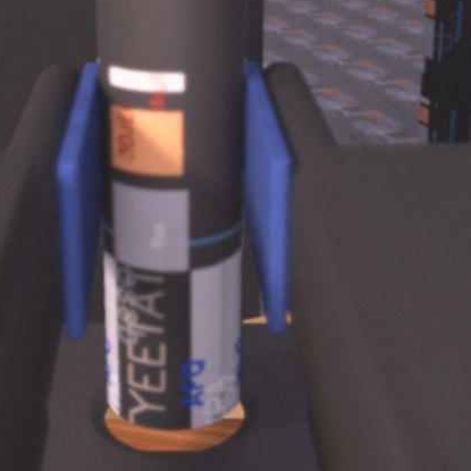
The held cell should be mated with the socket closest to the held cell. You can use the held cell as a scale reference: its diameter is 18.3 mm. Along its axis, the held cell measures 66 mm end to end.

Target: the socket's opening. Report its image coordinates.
(174, 405)
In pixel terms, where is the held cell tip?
(174, 393)
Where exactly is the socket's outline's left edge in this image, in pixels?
(104, 407)
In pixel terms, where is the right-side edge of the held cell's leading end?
(241, 391)
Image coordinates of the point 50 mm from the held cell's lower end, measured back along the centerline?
(171, 35)
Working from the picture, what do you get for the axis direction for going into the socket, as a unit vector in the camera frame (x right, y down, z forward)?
[0.00, 0.96, 0.28]
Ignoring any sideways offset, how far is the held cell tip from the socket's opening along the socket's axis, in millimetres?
2 mm
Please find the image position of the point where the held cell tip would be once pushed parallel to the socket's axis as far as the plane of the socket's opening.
(174, 405)
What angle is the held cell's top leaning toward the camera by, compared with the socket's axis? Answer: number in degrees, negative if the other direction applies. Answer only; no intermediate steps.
-1
